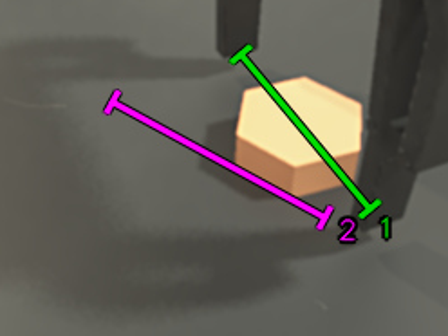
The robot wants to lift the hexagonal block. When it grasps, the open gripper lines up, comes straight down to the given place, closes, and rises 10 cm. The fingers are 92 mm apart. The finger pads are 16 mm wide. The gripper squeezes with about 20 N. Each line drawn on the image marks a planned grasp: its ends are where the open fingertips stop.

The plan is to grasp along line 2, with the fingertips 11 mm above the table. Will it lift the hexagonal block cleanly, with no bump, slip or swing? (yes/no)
no
